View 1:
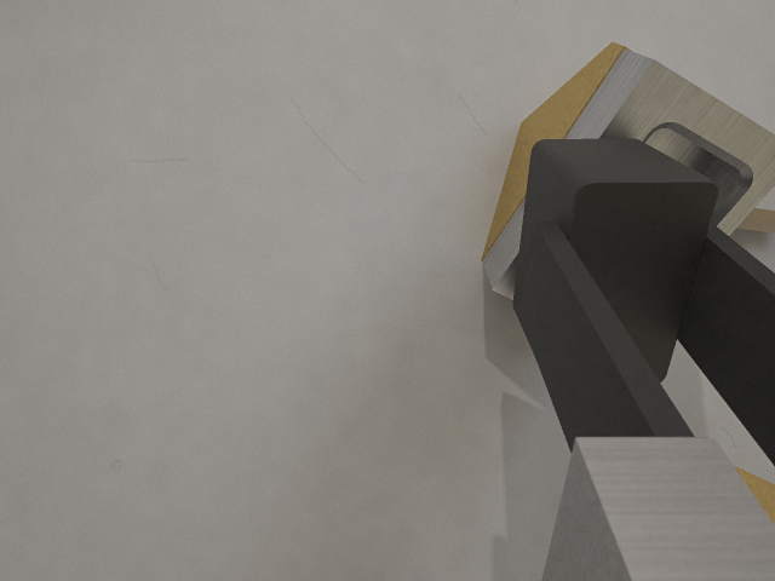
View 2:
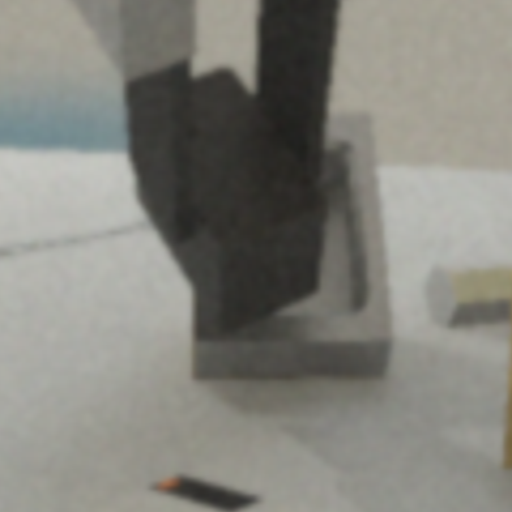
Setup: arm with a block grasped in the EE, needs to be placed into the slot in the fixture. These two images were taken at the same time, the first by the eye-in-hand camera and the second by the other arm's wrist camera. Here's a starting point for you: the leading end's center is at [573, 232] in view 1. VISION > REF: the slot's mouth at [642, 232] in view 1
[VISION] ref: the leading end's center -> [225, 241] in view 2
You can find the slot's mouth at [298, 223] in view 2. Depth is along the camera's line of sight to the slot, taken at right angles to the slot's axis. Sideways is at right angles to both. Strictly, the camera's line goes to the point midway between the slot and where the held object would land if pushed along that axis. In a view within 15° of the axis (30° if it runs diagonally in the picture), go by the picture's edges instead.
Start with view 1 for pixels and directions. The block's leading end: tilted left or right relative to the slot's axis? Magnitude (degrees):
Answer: left, 3 deg
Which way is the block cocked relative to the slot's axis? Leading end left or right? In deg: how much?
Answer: left, 3 deg
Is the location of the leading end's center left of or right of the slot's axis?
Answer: left
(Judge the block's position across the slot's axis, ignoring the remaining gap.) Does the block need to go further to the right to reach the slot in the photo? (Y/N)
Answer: Y
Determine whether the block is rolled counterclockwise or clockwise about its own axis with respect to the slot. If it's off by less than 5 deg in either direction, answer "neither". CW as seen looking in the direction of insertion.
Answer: counterclockwise
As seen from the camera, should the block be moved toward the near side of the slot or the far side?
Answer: far
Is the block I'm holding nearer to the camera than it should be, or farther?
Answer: It's nearer than it should be.
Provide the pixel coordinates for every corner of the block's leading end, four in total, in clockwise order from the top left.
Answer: [533, 140], [644, 140], [607, 310], [512, 311]
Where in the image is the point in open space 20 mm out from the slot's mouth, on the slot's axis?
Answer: [676, 268]
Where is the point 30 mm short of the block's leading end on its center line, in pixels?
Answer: [617, 285]
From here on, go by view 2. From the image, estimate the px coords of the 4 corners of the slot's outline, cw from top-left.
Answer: [238, 145], [348, 144], [362, 308], [243, 309]
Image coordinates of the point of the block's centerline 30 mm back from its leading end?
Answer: [226, 162]
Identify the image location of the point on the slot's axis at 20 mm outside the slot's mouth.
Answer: [303, 176]
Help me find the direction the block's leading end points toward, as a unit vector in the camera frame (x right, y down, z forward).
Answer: [0.02, 0.55, 0.83]
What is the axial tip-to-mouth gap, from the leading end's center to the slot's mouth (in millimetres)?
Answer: 3.5 mm
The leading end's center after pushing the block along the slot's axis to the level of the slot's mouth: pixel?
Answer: [225, 248]
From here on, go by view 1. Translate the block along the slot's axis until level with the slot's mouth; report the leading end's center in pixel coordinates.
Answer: [569, 226]
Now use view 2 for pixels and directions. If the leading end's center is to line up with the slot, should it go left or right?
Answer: right
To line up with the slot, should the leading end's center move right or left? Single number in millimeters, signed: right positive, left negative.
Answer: 17.7
